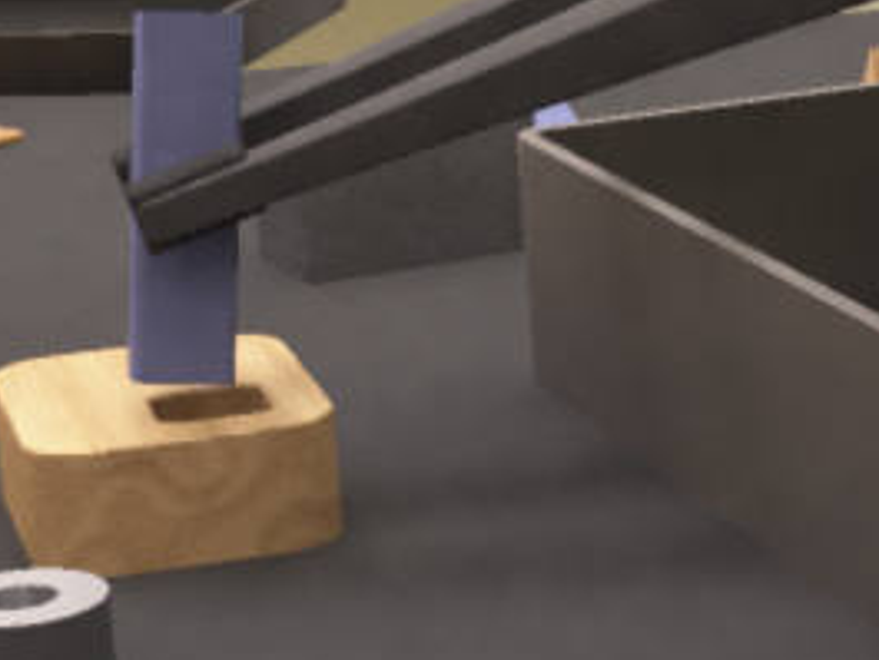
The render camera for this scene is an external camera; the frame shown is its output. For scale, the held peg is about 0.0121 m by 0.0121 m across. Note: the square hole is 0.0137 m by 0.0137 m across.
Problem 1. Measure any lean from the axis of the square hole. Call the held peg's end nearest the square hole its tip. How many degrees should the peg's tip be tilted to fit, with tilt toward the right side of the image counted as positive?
6°
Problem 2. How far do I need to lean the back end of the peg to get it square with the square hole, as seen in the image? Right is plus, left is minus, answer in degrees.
-6°
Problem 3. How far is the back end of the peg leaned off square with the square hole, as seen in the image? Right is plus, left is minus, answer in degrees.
6°
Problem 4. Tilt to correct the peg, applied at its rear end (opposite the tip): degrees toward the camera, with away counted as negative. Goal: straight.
11°
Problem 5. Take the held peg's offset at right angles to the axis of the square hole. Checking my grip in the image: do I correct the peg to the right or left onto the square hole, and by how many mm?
Right, 3.2 mm
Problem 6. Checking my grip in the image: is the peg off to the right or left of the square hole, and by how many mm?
Left, 3.2 mm
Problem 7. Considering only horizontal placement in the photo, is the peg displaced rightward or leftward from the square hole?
It's displaced leftward.
